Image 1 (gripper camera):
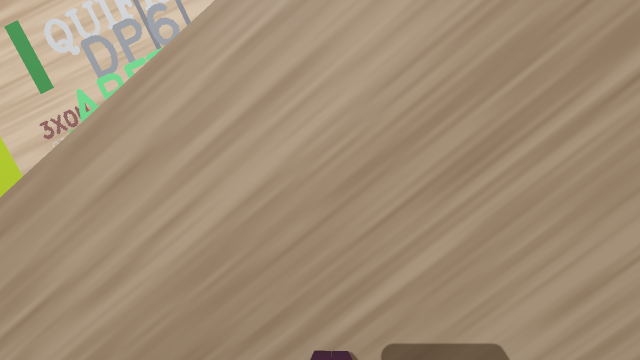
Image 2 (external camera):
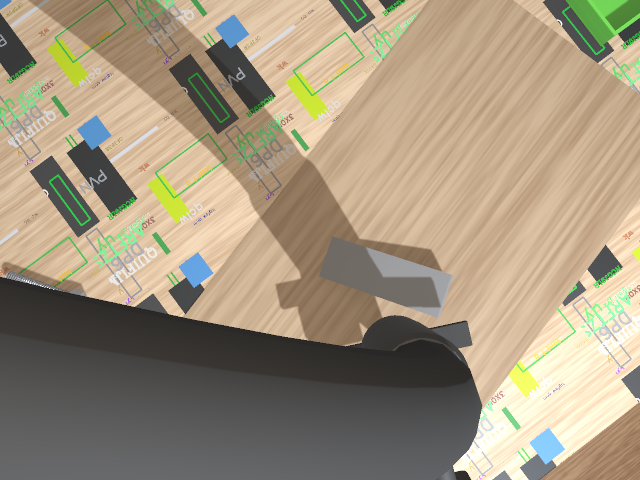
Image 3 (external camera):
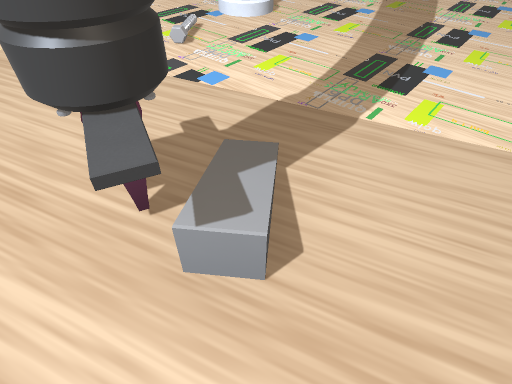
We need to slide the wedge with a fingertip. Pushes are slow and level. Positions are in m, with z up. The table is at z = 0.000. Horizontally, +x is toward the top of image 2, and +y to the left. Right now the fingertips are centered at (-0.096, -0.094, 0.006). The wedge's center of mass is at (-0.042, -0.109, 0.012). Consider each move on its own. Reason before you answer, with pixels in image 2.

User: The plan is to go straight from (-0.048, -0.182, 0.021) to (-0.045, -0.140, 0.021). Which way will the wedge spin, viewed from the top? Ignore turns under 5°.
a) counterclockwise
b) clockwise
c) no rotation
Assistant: Center of mass: (398, 281)
Path: (477, 287) to (433, 283)
The line of the push goes through the center of mass.
That leaves almost no lever to turn it.
Answer: c

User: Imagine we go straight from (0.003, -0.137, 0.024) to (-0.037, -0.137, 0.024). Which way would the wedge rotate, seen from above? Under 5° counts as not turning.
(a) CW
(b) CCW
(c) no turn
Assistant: Center of mass: (398, 281)
Path: (430, 233) to (431, 276)
Looking along the push, its line passes 0.029 m left of the center of mass.
Pushing on the left turns it clockwise.
Answer: a
